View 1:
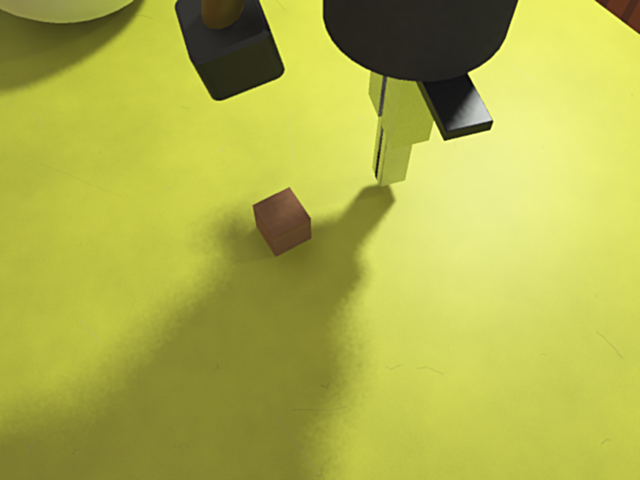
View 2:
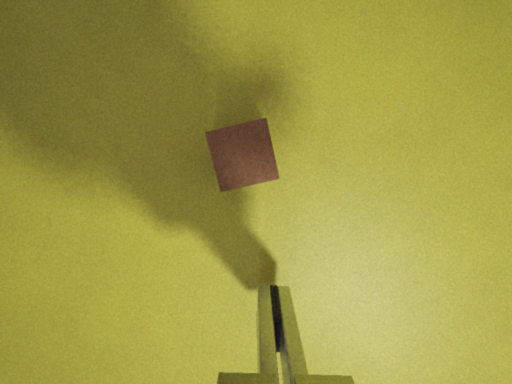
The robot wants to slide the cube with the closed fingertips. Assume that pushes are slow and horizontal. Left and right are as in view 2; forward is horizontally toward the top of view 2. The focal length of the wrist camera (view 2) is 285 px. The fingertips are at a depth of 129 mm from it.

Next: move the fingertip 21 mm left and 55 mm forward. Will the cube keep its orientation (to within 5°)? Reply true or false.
false

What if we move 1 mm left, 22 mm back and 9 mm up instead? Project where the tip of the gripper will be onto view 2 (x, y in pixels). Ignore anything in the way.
(270, 357)
